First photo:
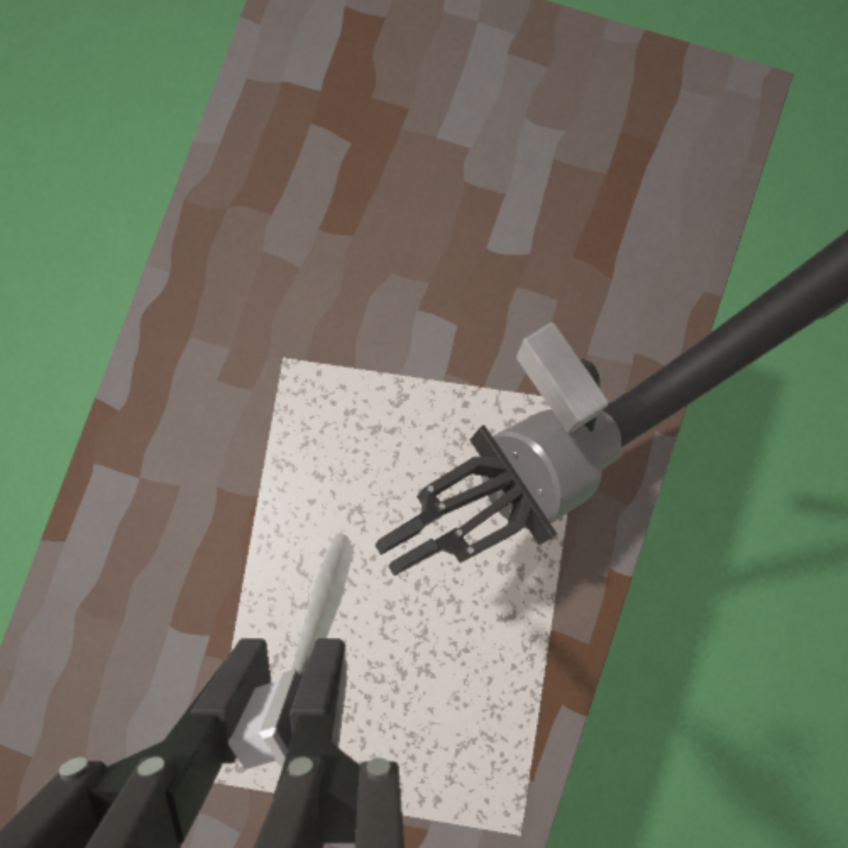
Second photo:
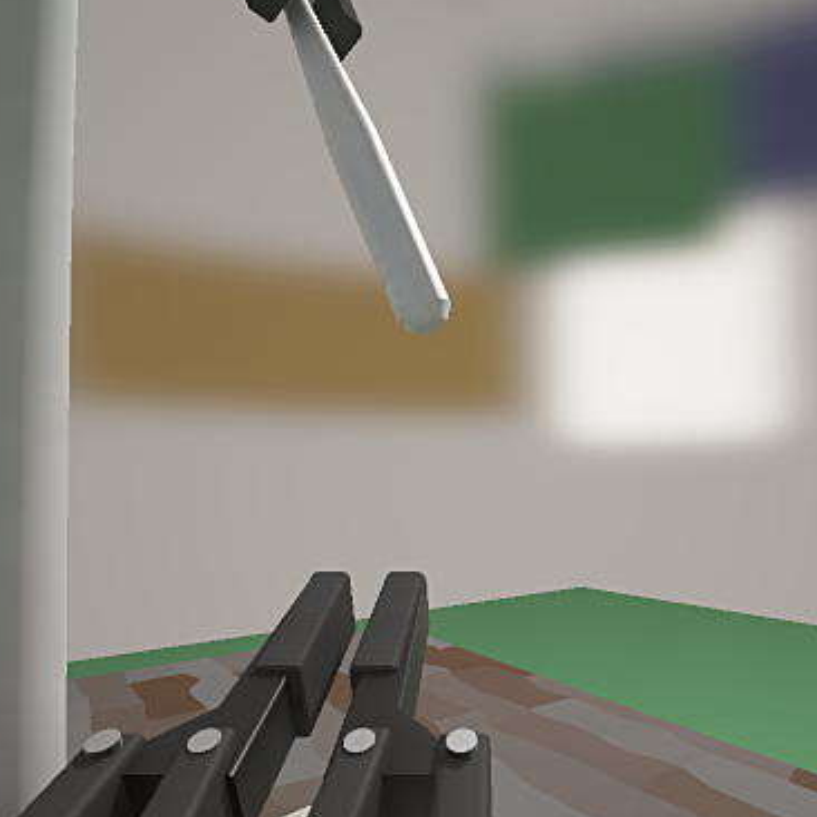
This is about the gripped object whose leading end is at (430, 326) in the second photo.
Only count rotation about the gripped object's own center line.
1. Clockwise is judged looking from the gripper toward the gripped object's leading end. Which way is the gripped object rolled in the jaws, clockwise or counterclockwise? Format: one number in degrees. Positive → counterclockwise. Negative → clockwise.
19

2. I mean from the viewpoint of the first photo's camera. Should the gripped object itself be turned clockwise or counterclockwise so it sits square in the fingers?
Clockwise

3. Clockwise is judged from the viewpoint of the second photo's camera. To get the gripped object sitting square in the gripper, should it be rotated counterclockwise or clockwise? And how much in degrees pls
19° counterclockwise

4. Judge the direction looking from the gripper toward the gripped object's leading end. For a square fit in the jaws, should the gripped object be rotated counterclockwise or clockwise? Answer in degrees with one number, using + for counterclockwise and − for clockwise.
-19
